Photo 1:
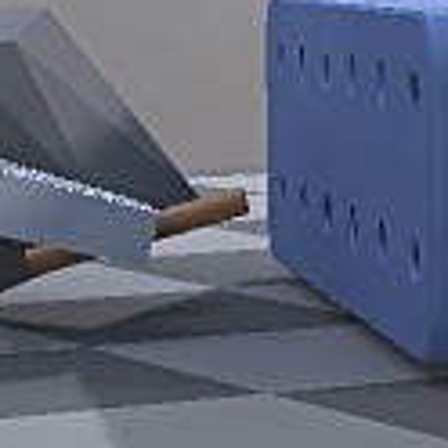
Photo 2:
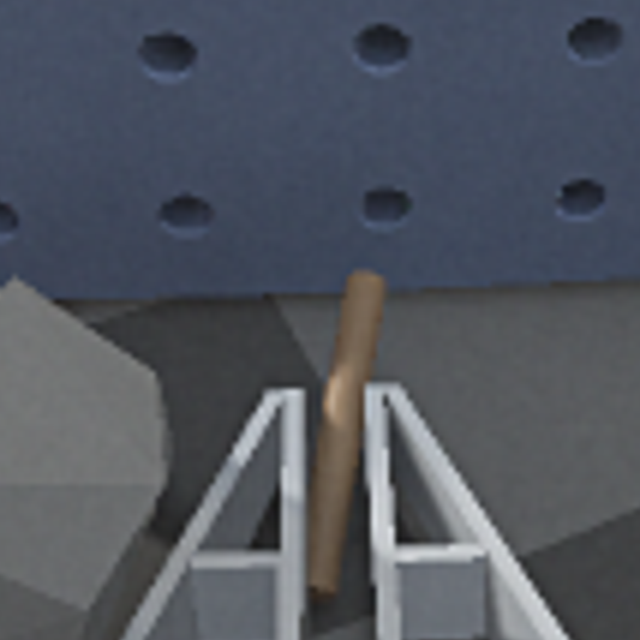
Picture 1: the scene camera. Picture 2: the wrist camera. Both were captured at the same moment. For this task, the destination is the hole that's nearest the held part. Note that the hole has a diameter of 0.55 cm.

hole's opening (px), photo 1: (353, 227)
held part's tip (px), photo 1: (246, 200)
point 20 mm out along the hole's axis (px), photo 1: (220, 230)
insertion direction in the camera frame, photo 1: [1.00, -0.02, 0.09]
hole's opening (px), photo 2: (384, 209)
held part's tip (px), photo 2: (366, 282)
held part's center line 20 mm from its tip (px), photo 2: (336, 457)
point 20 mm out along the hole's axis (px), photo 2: (393, 337)
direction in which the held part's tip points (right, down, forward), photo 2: [0.13, -0.79, 0.60]
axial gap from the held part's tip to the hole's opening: 15.8 mm
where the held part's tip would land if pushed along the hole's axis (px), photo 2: (361, 183)
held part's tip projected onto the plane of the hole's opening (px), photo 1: (349, 197)

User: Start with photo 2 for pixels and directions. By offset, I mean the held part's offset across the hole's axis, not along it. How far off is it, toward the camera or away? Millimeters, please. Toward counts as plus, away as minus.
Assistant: +4.2 mm

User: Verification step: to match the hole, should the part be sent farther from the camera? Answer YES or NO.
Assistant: YES

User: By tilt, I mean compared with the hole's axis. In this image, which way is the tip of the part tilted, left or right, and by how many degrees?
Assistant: Right, 11.2 degrees

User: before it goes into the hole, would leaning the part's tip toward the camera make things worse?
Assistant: yes

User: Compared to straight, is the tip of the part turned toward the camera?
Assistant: Yes

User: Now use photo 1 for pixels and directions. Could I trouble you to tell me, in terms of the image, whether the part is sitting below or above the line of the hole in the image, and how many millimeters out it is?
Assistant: Above, 4.4 mm
